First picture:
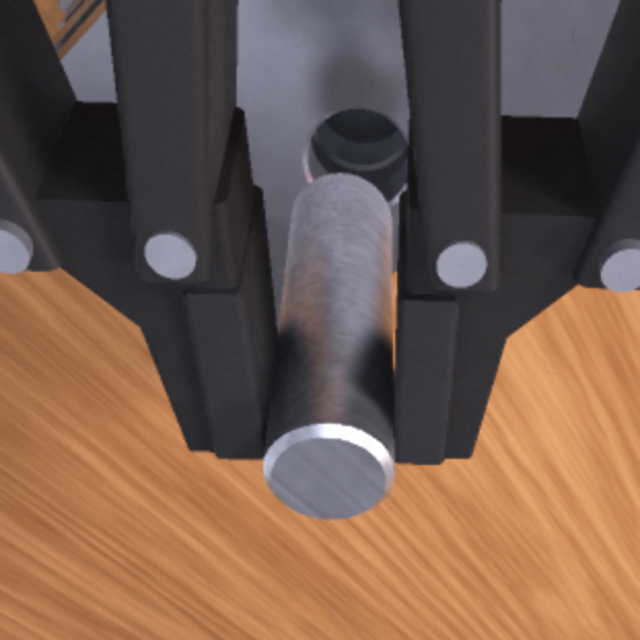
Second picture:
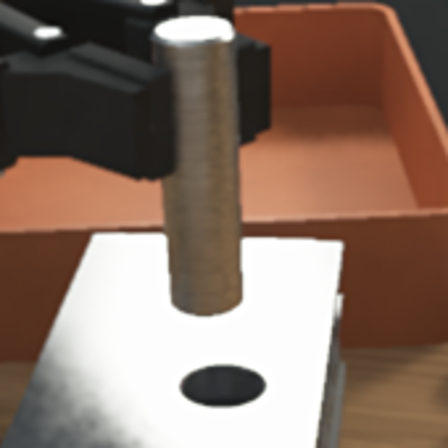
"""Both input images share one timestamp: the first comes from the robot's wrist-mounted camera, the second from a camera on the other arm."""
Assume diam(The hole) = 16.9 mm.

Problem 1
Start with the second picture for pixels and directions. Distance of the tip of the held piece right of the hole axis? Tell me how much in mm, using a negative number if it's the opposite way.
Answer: -2.6
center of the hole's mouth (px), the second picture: (222, 385)
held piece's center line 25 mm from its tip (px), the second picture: (201, 183)
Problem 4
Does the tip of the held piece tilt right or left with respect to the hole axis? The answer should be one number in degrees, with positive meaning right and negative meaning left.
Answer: 1
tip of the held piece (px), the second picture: (207, 304)
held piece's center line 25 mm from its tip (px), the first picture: (336, 320)
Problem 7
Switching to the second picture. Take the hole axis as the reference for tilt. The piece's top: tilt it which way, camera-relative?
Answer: Toward the camera.
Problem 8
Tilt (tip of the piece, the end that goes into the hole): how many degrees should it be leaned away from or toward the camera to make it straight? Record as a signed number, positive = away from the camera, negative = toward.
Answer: 3°
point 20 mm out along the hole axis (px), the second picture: (220, 297)
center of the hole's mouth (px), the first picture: (359, 164)
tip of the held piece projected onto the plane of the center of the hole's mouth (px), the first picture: (347, 152)
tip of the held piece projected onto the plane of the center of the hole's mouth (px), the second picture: (209, 385)
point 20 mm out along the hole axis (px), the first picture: (354, 237)
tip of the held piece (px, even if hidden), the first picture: (342, 219)
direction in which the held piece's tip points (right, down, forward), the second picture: [0.06, 0.90, 0.43]
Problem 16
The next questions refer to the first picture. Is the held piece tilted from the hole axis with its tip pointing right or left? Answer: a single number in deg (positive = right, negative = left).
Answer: -1
